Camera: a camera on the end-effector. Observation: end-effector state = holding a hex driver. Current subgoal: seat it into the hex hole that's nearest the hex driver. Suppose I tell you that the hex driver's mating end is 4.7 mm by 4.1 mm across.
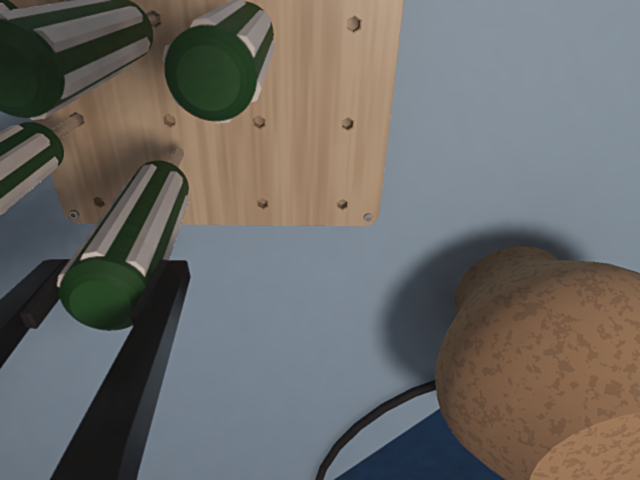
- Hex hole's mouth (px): (168, 121)
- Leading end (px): (178, 152)
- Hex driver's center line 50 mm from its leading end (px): (155, 197)
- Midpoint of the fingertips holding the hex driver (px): (119, 265)
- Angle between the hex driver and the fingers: 10°
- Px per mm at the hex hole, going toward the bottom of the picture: 2.3
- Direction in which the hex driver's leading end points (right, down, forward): [-0.12, -0.48, 0.87]
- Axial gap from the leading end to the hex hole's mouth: 1.3 cm
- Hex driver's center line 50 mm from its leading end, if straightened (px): (143, 206)
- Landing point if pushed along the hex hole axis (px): (185, 142)

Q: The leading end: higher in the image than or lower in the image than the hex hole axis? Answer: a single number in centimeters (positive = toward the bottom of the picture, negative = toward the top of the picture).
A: 0.9

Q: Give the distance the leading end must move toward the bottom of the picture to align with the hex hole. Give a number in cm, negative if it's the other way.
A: -0.9

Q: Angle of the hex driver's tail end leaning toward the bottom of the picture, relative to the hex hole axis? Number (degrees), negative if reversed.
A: -3

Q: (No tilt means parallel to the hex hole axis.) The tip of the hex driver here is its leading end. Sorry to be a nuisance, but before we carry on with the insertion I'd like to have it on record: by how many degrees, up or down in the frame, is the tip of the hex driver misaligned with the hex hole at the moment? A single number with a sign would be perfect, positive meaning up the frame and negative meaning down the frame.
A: -3°

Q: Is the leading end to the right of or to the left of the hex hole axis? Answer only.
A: Right

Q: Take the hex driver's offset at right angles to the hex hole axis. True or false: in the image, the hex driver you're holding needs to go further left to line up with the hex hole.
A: True

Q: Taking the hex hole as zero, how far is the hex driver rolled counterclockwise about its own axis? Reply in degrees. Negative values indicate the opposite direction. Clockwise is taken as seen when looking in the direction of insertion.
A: 2
